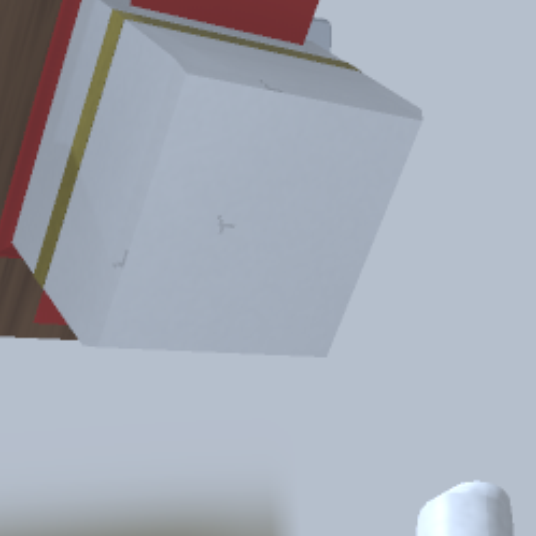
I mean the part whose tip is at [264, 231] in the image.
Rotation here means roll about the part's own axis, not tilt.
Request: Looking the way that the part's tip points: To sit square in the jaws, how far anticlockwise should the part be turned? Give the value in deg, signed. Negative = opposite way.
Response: -6.1

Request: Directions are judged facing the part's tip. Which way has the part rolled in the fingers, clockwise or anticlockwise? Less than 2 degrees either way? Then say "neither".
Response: clockwise

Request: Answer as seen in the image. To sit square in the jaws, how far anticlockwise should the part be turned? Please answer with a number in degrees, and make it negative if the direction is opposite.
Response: 6.1
